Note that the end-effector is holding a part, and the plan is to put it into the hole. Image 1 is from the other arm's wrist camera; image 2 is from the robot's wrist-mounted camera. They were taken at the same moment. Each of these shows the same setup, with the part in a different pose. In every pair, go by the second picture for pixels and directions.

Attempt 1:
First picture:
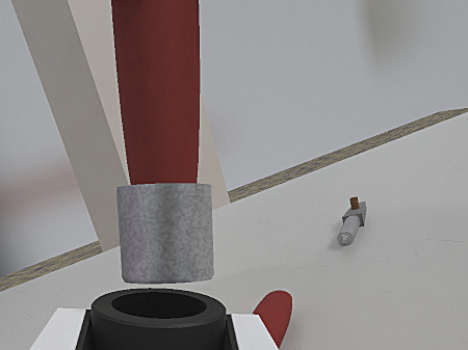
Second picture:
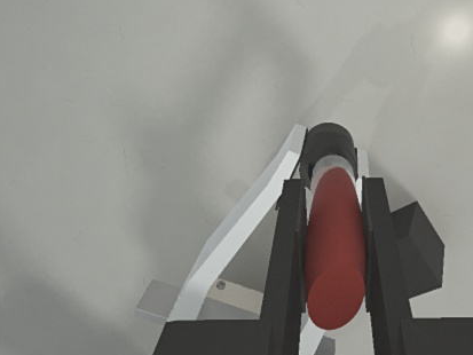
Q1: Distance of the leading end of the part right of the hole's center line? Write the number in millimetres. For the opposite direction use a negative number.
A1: 2
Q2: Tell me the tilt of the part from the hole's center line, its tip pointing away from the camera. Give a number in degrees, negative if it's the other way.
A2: 10
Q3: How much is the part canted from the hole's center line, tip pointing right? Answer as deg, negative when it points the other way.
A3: 0
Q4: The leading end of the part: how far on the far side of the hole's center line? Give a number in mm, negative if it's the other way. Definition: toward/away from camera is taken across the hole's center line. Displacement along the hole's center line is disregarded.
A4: -1
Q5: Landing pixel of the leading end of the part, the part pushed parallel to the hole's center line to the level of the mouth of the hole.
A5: [332, 169]

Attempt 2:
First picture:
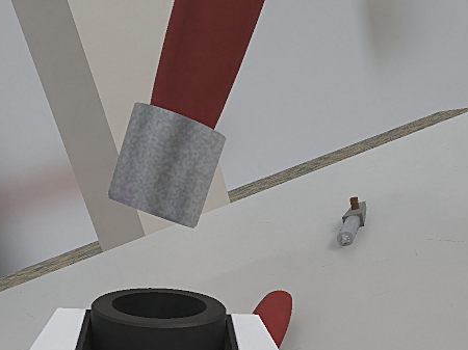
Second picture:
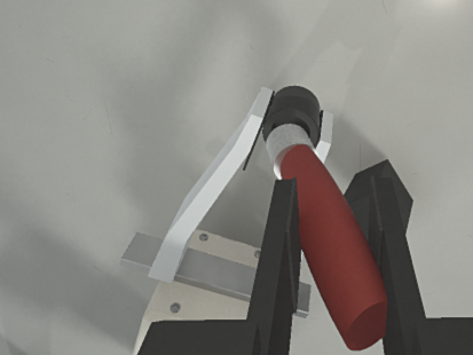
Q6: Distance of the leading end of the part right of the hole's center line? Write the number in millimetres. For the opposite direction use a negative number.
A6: -1
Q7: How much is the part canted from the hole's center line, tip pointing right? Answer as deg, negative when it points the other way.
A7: -18
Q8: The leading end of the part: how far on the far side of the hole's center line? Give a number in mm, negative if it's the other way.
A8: -4
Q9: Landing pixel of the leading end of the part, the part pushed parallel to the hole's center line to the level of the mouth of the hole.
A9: [290, 124]

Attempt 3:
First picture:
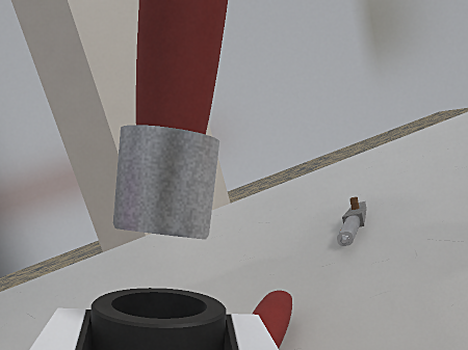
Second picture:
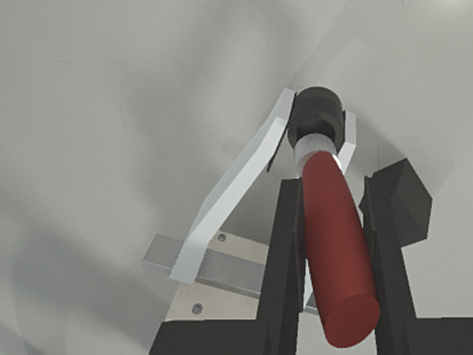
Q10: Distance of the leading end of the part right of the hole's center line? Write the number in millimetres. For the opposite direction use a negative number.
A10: 0
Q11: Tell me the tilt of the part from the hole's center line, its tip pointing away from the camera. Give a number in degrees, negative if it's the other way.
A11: 7
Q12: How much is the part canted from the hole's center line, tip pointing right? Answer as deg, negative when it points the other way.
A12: -7
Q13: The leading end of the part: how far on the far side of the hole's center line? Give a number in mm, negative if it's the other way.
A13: 0
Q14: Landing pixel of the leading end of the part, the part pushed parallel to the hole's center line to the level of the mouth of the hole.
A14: [315, 136]

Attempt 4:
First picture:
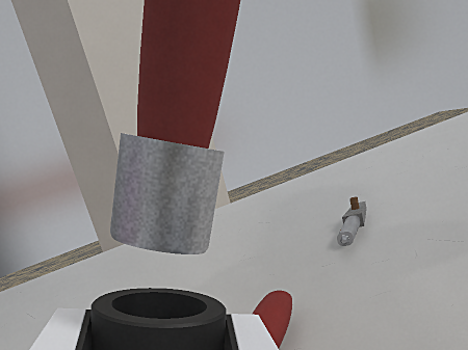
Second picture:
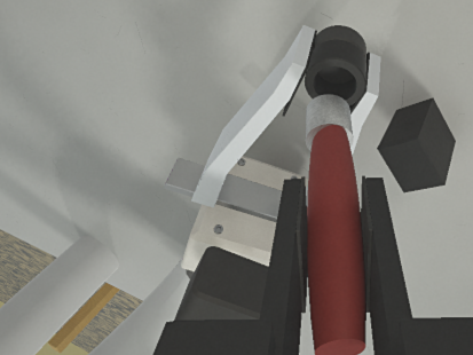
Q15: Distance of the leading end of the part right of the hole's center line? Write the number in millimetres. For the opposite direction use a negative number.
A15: -1
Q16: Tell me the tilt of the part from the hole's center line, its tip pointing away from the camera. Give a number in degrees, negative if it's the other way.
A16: 0
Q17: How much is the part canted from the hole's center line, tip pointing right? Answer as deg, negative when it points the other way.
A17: -7
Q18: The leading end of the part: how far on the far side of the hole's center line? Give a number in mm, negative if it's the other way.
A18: 3
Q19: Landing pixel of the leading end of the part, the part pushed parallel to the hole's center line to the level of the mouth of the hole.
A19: [330, 91]

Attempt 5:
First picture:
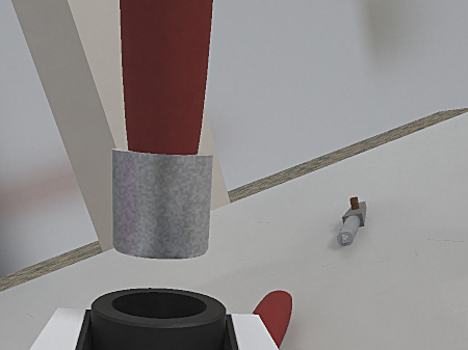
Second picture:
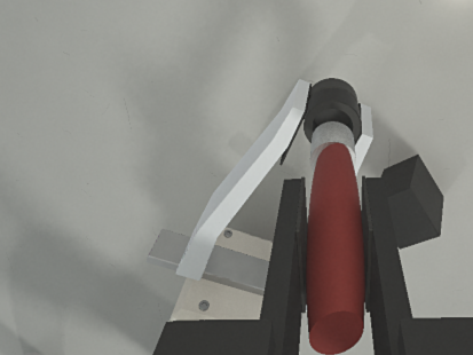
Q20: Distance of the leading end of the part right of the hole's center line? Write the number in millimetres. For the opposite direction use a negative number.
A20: 0
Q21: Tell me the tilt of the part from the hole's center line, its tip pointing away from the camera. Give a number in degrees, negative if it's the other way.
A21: 0
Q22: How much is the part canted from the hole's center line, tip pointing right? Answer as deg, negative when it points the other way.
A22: 0
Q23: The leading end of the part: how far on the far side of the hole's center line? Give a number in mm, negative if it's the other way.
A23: 0
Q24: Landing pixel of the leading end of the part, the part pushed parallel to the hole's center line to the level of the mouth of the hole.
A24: [332, 127]
